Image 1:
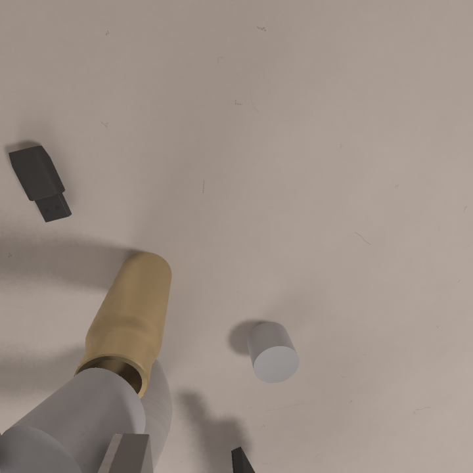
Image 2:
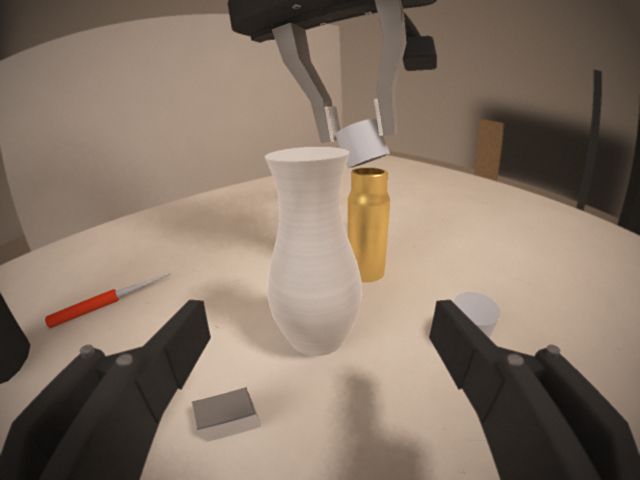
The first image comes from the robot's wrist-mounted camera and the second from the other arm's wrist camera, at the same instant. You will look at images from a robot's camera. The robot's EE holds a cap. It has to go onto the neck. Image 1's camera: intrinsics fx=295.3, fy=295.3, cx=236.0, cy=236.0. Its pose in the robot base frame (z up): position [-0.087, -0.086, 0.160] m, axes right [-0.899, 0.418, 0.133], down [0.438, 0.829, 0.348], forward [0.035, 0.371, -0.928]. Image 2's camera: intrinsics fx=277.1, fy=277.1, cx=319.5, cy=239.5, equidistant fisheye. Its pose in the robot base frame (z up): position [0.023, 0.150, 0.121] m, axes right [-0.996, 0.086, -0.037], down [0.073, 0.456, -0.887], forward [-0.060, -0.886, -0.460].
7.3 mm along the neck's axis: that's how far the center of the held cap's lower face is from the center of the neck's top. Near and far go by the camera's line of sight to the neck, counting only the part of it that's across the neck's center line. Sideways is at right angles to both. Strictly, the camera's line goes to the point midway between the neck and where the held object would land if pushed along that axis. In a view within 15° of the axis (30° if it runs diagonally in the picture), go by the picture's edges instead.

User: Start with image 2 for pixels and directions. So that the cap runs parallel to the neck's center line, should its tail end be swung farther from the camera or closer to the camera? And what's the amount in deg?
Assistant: closer, 14.6°
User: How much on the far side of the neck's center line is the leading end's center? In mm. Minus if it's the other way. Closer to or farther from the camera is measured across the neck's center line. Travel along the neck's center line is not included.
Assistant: -3
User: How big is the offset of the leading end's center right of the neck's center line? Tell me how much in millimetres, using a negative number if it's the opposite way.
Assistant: 0
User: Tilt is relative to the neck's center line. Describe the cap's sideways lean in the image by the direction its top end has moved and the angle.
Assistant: Left, 21.4°
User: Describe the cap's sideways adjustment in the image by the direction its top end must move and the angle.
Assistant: Right, 21.4°
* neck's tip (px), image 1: (111, 383)
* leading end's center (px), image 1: (106, 408)
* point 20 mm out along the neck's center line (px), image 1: (92, 441)
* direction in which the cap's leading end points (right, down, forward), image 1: [0.28, -0.18, 0.94]
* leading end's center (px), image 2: (369, 161)
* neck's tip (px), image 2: (369, 171)
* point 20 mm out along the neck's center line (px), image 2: (369, 141)
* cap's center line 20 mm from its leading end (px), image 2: (357, 132)
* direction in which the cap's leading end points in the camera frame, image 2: [0.35, 0.92, 0.15]
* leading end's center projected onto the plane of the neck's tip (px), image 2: (368, 171)
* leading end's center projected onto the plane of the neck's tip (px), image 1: (112, 389)
